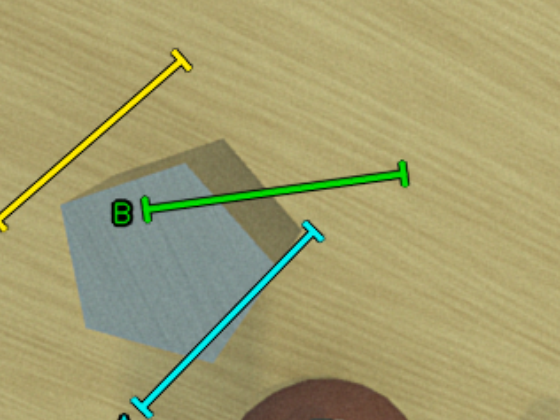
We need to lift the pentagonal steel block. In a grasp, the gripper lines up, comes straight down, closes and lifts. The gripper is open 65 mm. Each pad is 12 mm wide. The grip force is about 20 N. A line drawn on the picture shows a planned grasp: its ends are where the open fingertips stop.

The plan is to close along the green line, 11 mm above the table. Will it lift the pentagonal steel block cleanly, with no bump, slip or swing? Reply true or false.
false
